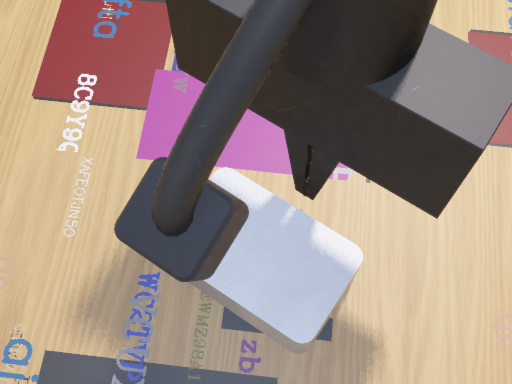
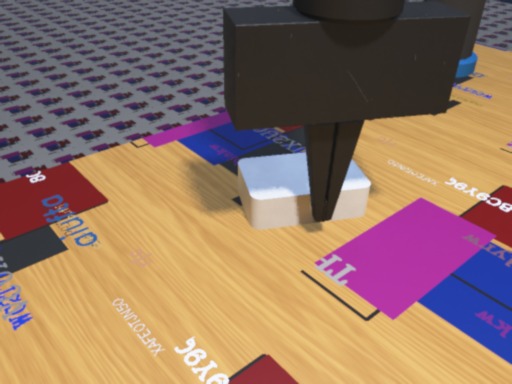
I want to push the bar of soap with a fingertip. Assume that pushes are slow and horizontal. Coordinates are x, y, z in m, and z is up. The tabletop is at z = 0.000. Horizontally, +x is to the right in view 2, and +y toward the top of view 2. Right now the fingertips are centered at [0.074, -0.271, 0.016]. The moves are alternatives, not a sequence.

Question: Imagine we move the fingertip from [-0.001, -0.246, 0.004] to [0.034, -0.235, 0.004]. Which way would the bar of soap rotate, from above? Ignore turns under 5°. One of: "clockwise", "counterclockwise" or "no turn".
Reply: no turn

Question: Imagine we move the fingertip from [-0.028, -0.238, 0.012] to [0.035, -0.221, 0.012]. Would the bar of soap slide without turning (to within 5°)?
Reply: No

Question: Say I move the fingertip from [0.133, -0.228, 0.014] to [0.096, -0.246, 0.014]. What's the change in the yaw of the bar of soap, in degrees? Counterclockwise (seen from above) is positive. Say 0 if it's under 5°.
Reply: -16

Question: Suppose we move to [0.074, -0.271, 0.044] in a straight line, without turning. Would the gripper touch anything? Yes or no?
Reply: No

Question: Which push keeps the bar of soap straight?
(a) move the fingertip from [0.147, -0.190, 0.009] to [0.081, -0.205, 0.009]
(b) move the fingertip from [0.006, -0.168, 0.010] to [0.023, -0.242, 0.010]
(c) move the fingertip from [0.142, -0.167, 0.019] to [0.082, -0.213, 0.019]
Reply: (c)

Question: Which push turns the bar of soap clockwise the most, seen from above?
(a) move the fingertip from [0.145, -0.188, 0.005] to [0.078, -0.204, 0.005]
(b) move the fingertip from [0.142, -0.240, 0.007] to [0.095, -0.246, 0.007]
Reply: (b)

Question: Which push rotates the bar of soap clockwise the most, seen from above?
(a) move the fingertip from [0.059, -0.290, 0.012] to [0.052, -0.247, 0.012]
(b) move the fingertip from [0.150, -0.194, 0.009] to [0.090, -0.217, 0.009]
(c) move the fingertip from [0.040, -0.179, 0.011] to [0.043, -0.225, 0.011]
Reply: (a)
